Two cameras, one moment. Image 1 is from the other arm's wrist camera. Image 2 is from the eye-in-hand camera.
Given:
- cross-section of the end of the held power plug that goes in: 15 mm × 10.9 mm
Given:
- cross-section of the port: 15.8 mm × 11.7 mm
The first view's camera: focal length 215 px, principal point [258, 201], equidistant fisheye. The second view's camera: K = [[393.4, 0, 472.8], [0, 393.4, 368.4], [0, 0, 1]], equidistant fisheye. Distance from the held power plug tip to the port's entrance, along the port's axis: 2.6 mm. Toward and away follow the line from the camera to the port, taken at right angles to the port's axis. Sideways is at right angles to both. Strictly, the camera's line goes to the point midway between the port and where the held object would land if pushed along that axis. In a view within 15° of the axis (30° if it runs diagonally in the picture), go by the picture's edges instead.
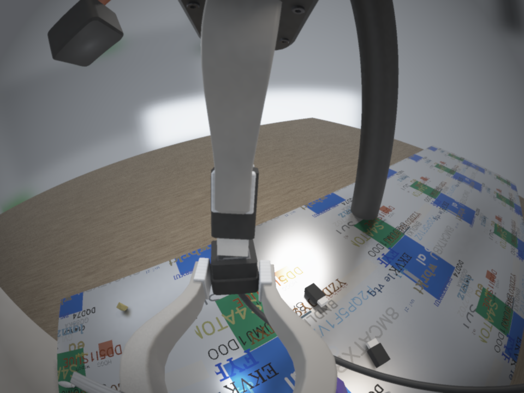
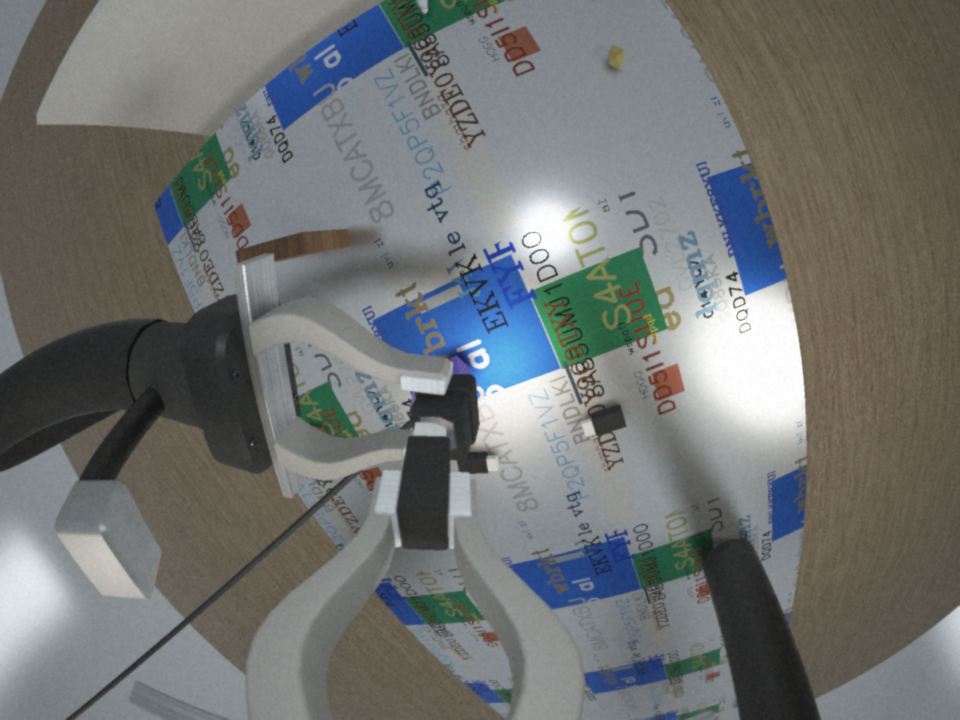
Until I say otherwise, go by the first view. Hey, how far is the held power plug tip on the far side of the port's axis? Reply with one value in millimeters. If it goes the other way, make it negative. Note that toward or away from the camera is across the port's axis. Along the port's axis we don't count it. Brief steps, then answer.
The first view: tip at [233, 250], port at [233, 251]
The second view: tip at [431, 438], port at [438, 435]
Let g be the gap along the axis, d the offset away from the first view's camera, and s the offset to the right in the first view
s ≈ 0.0 mm
In the first view it looks 0.4 mm out along the axis: 0.73 g + 0.68 d = 0.4
In the second view it looks -2.0 mm across the axis (right is positive): 0.92 d + 0.38 s = -2.0
Solving: g = 2.6 mm, d = -2.2 mm
Final answer: -2.2

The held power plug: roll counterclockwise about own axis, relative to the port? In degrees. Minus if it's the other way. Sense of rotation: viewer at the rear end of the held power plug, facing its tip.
-7

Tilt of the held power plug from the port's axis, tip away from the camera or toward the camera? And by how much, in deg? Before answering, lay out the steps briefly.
Tip at [233, 250]
10 mm back along its center line: [233, 233]
If it were straight, that would be at [232, 235]
The difference has a component of 2.3 px away from the camera
At about 1.27 px/mm, that's 2.3 / 1.27 = 1.8 mm
Its rear end leans asin(1.8 / 10) = 10° that way, so its tip points toward the camera
Final answer: 10 degrees toward

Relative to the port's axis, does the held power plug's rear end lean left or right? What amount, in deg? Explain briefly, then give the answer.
Tip at [233, 250]
10 mm back along its center line: [233, 233]
If it were straight, that would be at [232, 235]
The difference has a component of 1.0 px right
At about 2.04 px/mm, that's 1.0 / 2.04 = 0.5 mm
Its rear end leans asin(0.5 / 10) = 3° that way, so its tip points left
Final answer: 3 degrees right

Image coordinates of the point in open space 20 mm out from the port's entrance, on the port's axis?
[232, 220]

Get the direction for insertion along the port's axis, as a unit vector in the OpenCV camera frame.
[-0.04, 0.87, 0.49]

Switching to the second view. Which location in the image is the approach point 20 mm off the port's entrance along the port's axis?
[425, 470]

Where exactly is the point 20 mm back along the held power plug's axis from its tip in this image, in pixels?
[427, 477]

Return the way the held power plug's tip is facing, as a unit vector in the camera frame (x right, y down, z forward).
[-0.03, -0.48, 0.87]

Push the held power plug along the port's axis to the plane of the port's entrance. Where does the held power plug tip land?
[433, 434]

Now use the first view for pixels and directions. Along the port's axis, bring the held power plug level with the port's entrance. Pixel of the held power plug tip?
[233, 254]
